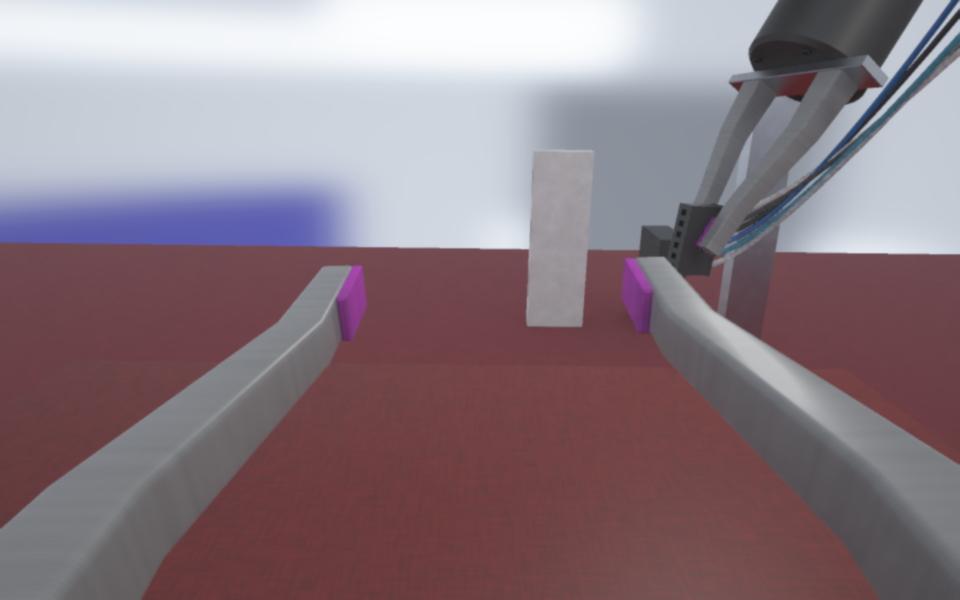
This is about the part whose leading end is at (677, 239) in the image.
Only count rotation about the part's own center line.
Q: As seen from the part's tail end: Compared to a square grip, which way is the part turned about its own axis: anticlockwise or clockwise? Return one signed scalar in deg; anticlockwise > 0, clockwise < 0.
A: 5
